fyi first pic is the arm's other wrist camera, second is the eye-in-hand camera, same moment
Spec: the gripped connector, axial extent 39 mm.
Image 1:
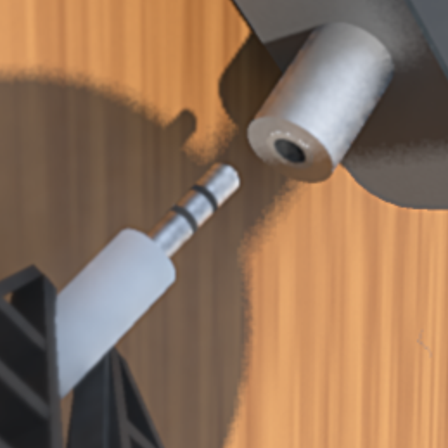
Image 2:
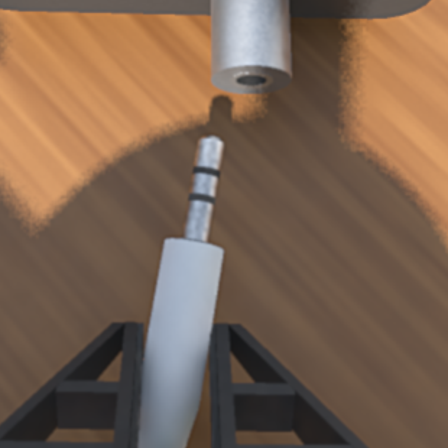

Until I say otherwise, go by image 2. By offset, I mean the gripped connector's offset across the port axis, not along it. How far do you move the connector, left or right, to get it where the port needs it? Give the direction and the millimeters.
5.2 mm right
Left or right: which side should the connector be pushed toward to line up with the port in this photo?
right
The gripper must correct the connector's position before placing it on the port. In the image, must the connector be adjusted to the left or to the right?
To the right
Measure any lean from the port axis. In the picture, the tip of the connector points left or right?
right
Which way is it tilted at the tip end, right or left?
right
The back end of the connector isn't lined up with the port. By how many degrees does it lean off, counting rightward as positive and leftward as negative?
-9°
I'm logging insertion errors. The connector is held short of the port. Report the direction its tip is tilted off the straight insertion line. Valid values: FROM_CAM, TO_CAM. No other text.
TO_CAM
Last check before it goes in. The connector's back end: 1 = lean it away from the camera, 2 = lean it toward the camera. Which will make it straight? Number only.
2
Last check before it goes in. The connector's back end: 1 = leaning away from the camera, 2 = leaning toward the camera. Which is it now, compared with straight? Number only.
1
